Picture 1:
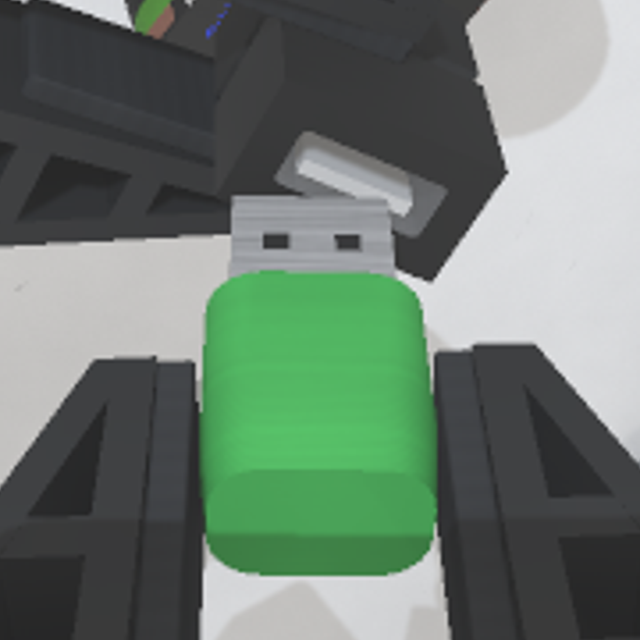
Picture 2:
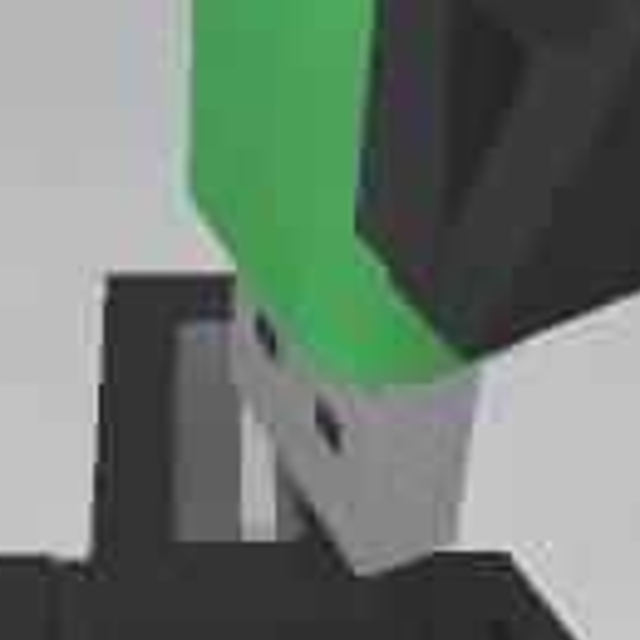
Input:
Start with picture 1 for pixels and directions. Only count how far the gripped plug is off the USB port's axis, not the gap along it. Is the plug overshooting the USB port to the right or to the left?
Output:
left
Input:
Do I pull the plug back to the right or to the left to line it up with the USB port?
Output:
right
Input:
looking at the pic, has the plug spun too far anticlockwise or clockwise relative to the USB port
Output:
anticlockwise
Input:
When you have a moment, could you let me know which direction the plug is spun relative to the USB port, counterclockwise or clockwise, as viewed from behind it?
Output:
Counterclockwise
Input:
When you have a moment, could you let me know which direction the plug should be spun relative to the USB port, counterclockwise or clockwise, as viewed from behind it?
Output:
Clockwise
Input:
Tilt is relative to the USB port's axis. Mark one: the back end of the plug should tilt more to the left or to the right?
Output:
right
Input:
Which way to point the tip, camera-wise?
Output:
Away from the camera.
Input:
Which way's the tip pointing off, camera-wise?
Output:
Toward the camera.
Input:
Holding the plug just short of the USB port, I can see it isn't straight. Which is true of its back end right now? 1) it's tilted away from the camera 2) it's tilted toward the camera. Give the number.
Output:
1
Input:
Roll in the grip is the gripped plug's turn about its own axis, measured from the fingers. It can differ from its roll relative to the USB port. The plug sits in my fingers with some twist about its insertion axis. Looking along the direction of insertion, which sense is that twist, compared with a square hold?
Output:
Clockwise
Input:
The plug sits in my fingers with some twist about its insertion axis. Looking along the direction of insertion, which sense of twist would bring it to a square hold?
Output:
Counterclockwise
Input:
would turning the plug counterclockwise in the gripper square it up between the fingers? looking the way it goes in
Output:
yes
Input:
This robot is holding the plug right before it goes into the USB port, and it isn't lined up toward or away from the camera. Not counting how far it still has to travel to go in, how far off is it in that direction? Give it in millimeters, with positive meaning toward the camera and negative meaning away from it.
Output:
-2.3 mm
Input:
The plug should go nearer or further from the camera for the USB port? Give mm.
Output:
Nearer, 2.3 mm.
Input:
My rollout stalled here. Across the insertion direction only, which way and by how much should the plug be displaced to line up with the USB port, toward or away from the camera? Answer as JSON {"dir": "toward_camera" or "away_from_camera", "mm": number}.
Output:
{"dir": "toward_camera", "mm": 2.3}
